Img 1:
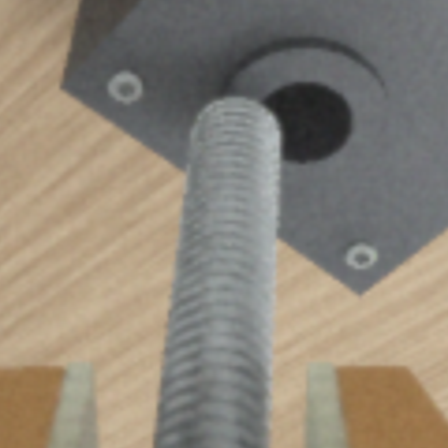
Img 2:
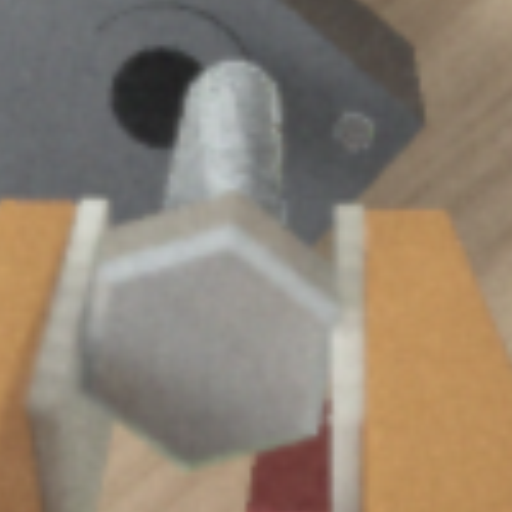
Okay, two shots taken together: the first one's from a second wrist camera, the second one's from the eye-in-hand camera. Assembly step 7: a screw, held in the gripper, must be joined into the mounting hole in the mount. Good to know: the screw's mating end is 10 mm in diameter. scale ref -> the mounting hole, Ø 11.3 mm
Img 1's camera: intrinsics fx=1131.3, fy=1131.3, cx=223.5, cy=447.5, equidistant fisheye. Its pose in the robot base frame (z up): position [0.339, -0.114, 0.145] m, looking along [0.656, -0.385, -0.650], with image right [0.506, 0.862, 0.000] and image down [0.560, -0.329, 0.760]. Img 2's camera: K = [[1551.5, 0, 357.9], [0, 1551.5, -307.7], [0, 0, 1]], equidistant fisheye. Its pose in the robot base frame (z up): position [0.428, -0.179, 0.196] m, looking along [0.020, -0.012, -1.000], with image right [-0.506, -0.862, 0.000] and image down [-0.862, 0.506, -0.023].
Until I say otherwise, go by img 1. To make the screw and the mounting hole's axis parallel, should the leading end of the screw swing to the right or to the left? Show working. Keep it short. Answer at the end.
Leading end at (236, 131)
30 mm back along its center line: (221, 310)
If it were straight, that would be at (238, 311)
The difference has a component of 16.6 px to the left
At about 10.85 px/mm, that's 16.6 / 10.85 = 1.5 mm
Its back end leans asin(1.5 / 30) = 3° that way, so its leading end points to the right
Final answer: Left

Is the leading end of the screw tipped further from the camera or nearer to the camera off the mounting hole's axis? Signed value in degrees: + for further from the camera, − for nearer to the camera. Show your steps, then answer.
Leading end at (236, 131)
30 mm back along its center line: (221, 310)
If it were straight, that would be at (238, 311)
The difference has a component of 2.2 px nearer to the camera
At about 7.99 px/mm, that's 2.2 / 7.99 = 0.3 mm
Its back end leans asin(0.3 / 30) = 1° that way, so its leading end points further from the camera
Final answer: +1

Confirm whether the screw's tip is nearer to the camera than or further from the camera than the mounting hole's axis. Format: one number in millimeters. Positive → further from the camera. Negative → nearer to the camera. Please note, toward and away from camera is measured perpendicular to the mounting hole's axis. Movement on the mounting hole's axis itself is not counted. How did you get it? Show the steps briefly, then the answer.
Img 1: leading end at (236, 131), mounting hole at (304, 123)
Img 2: leading end at (234, 106), mounting hole at (163, 98)
Let g be the gap along the axis, d the offset away from img 1's camera, and s the offset to the right in img 1
s ≈ -7.7 mm
In img 1 it looks 0.2 mm out along the axis: 0.55 g + 0.84 d + 0.05 s = 0.2
In img 2 it looks -2.8 mm out along the axis: 0.27 g - 0.82 d + 0.51 s = -2.8
Solving: g = 2.1 mm, d = -0.7 mm
Final answer: -0.7
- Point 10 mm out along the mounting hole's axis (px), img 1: (309, 174)
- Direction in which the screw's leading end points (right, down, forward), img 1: [0.05, -0.76, 0.65]
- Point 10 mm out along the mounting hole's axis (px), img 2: (150, 122)
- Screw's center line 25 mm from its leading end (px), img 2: (227, 174)
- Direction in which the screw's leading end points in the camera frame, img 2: [-0.05, 0.02, 1.00]
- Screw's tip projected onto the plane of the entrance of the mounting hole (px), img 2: (236, 101)
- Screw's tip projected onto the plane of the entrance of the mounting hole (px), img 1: (236, 121)

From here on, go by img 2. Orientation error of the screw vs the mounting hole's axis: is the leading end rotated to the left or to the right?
Left

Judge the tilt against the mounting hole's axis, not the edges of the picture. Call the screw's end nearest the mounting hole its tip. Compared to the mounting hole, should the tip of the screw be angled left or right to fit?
Right.
